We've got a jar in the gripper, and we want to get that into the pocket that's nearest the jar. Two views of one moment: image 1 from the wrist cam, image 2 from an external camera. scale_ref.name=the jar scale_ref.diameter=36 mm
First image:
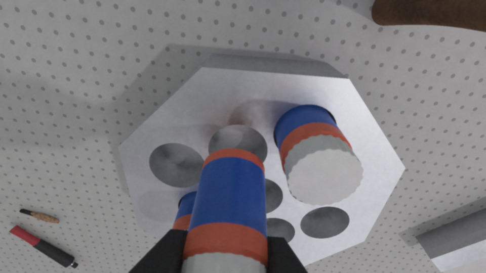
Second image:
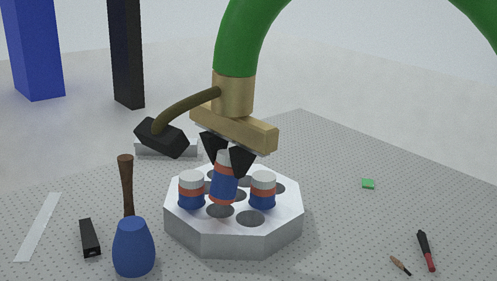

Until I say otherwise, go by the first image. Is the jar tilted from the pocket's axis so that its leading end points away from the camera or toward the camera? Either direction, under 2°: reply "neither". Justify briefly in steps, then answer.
If it were straight, the jar would be seen about 39° from end-on
It's seen about 50° from end-on
Its back end leans 50 - 39 = 11° away from the camera, so its leading end points toward the camera
Answer: Toward

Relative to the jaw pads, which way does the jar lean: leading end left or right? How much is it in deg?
0°

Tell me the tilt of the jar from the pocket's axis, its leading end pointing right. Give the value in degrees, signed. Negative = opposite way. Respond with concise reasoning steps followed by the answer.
Leading end at (234, 167)
50 mm back along its center line: (225, 257)
If it were straight, that would be at (227, 245)
The difference has a component of 0.9 px left
At about 2.42 px/mm, that's 0.9 / 2.42 = 0.4 mm
Its back end leans asin(0.4 / 50) = 0° that way
Answer: 0

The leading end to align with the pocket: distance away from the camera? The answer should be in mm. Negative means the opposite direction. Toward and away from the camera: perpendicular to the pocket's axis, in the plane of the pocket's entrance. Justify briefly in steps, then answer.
The first image: leading end at (234, 167), pocket at (237, 151)
The second image: leading end at (221, 199), pocket at (220, 210)
Let g be the gap along the axis, d the offset away from the first image's camera, and s the offset to the right in the first image
s ≈ -1.6 mm
In the first image it looks 9.8 mm out along the axis: 0.56 g + 0.83 d + 0.01 s = 9.8
In the second image it looks 13.9 mm out along the axis: 0.83 g + 0.38 d + 0.41 s = 13.9
Solving: g = 17.5 mm, d = 0.0 mm
Answer: 0.0
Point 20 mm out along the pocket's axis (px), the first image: (236, 170)
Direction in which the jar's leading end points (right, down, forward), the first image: [0.04, -0.67, 0.74]
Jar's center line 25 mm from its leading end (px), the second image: (224, 182)
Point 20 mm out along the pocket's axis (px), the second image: (220, 197)
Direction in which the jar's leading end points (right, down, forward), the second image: [-0.20, 0.94, 0.28]
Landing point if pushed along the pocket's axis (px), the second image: (220, 210)
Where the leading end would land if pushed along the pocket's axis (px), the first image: (235, 150)
